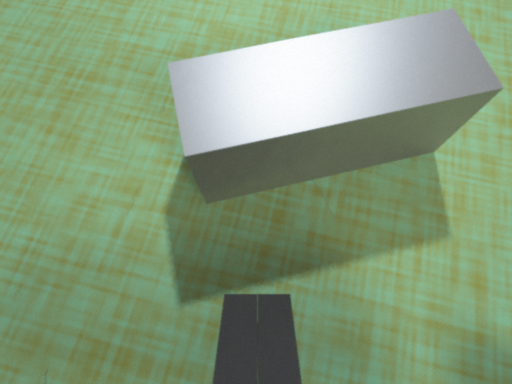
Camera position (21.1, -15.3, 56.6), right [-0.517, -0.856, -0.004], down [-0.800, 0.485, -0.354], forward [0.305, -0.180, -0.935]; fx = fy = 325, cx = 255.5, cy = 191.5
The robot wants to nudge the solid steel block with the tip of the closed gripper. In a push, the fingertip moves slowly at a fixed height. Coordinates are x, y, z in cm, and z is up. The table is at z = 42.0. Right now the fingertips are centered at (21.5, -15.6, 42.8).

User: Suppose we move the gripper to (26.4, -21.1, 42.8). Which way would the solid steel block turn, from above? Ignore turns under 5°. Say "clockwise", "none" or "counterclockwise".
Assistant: clockwise
